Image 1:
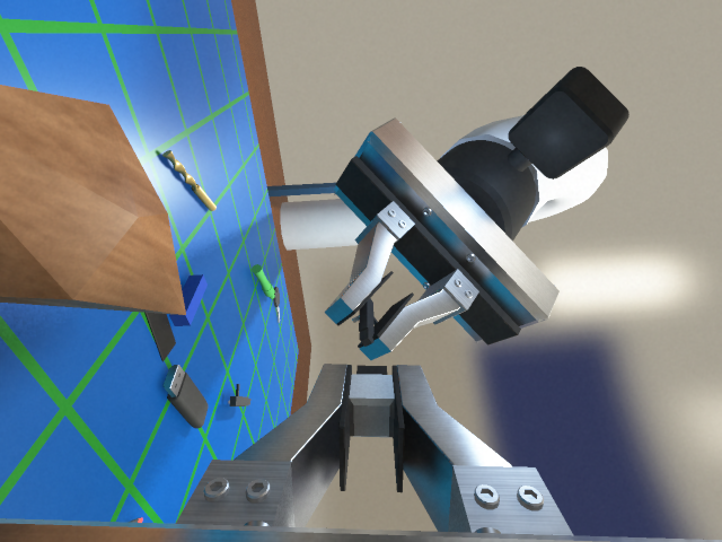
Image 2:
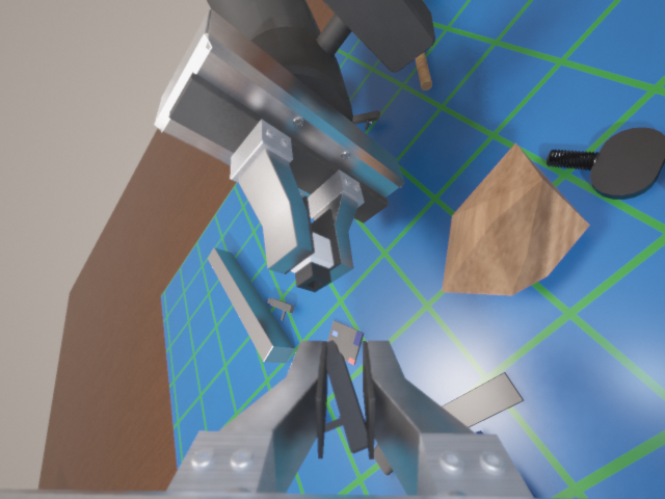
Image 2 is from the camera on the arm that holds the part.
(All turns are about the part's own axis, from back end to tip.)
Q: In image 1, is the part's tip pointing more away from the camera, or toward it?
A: Toward
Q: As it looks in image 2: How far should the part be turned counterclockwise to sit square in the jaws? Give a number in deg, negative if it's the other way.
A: -16
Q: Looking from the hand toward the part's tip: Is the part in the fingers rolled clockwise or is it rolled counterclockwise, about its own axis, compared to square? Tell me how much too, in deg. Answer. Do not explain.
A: Counterclockwise, 16°
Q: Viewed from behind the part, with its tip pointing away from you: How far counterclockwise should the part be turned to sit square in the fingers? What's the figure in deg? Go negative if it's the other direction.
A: -16
